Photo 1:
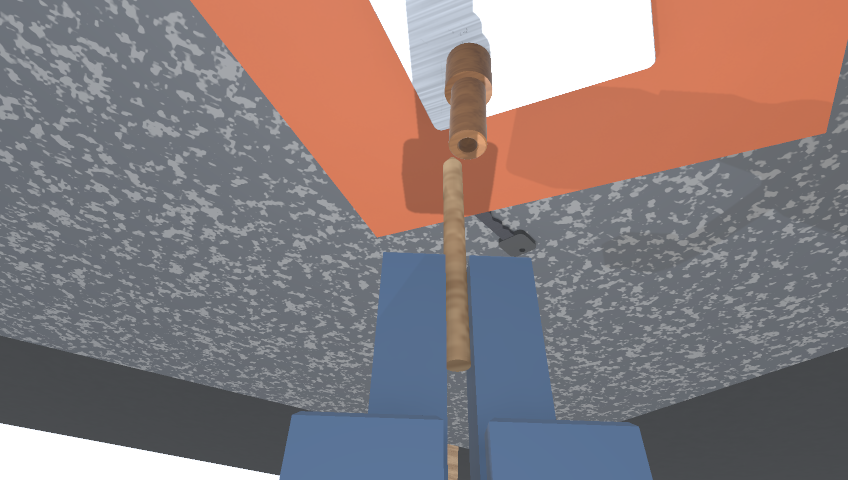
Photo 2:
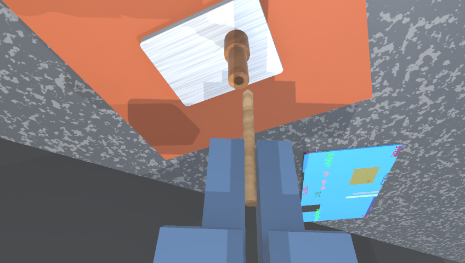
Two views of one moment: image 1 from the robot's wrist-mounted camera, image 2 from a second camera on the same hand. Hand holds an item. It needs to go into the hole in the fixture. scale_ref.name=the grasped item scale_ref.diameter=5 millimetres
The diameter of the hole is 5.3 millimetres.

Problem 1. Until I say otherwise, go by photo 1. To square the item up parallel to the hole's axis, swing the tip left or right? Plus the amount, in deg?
Right, 2.5°

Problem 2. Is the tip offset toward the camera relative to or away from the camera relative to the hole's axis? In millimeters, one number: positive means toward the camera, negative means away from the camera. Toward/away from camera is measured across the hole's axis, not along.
1.1

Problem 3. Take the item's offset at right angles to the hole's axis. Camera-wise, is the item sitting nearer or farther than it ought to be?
nearer

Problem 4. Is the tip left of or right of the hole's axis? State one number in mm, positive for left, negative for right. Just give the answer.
4.1

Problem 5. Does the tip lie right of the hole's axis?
No

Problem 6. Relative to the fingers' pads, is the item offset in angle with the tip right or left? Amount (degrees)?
0.0°

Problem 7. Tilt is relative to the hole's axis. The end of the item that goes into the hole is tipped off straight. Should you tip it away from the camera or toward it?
toward
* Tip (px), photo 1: [452, 158]
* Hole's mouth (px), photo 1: [467, 146]
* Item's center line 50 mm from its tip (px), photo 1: [456, 320]
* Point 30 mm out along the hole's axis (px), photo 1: [466, 229]
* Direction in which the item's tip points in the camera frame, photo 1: [0.02, -0.76, 0.65]
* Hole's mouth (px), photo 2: [238, 81]
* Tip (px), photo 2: [247, 90]
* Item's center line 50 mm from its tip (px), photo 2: [249, 178]
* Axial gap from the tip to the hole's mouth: 6.5 mm
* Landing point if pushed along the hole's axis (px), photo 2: [246, 82]
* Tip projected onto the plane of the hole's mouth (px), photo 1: [452, 142]
